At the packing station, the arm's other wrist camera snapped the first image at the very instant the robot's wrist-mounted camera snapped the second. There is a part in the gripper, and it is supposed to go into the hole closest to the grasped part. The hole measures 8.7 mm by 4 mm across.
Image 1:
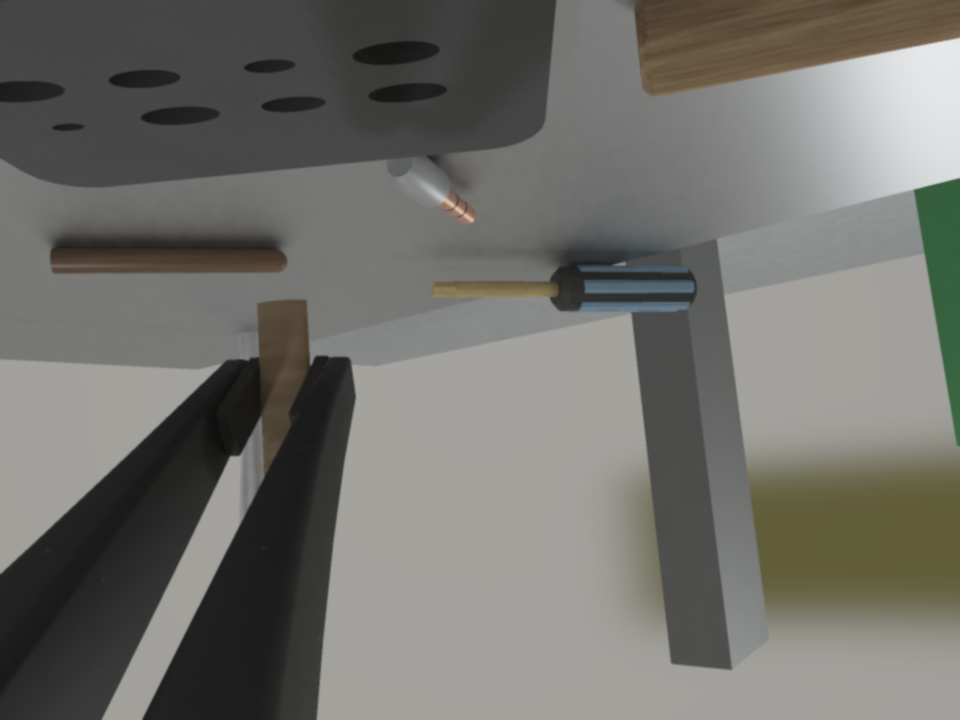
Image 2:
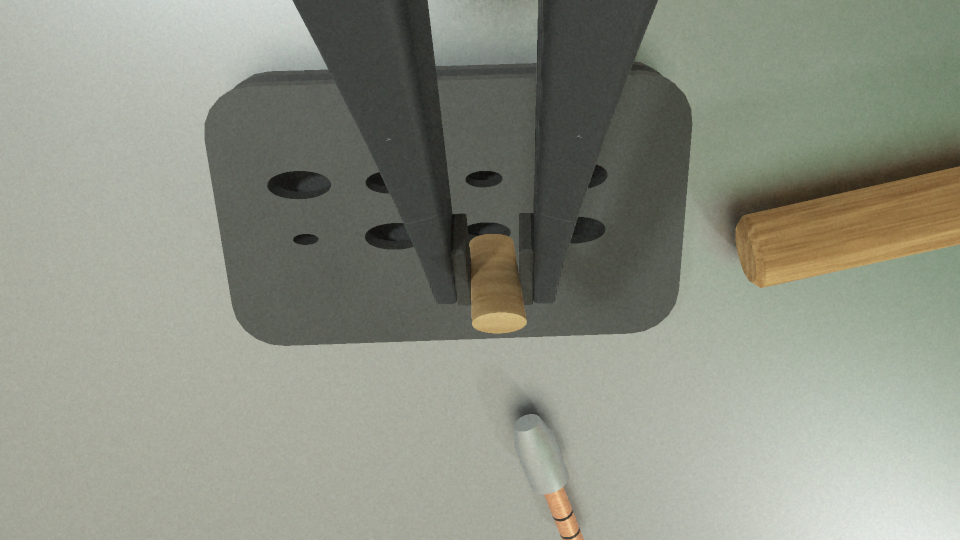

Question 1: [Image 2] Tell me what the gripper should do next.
It's lined up and straight, so guide it straight in.
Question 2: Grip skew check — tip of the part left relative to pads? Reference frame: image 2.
Yes
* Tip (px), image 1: (282, 302)
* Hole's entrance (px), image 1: (269, 66)
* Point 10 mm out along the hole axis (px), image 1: (272, 122)
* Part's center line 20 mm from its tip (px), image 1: (287, 426)
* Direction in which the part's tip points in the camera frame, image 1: [-0.08, -0.99, 0.13]
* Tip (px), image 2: (491, 242)
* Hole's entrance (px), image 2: (484, 179)
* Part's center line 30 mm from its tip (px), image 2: (498, 315)
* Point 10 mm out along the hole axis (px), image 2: (485, 192)
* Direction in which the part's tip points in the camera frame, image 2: [-0.02, -0.40, 0.92]
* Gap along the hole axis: 40.7 mm
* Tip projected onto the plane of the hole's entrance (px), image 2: (484, 178)
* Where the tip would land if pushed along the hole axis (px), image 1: (270, 66)
